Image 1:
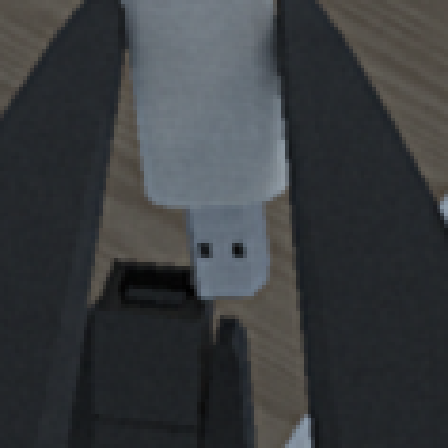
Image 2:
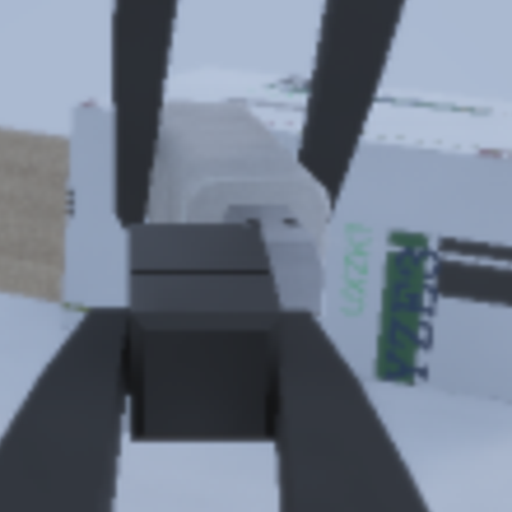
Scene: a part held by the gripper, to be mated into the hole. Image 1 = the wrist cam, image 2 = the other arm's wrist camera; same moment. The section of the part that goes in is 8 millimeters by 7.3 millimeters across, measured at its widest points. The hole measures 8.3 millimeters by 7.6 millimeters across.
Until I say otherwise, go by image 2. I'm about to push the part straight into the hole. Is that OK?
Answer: No. Swing the part's back end 8° right, pivoting on its tip. Move the part 7.9 mm left and 1.8 mm toward the camera. Then guide it straight in.
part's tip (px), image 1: (230, 281)
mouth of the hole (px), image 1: (156, 289)
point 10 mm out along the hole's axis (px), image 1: (157, 207)
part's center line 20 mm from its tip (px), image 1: (211, 110)
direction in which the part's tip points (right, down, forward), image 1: [0.10, 0.95, 0.28]
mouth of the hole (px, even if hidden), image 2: (193, 282)
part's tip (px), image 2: (282, 278)
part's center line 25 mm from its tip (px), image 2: (229, 204)
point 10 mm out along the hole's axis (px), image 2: (189, 248)
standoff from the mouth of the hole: 1.8 mm
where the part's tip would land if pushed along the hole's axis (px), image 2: (284, 285)
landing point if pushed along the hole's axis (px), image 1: (229, 295)
